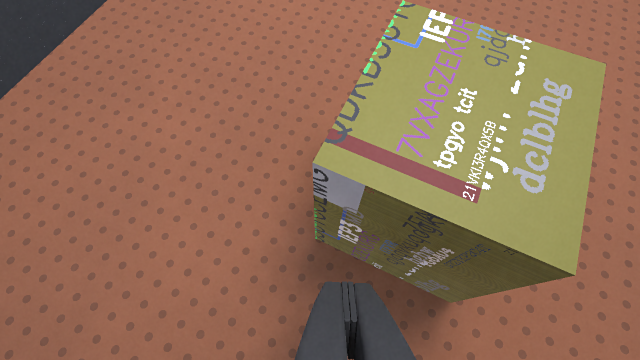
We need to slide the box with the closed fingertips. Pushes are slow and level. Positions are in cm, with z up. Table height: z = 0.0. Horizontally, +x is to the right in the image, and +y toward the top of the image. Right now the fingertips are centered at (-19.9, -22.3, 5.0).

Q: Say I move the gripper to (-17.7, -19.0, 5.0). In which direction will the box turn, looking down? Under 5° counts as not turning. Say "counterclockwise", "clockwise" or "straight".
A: straight
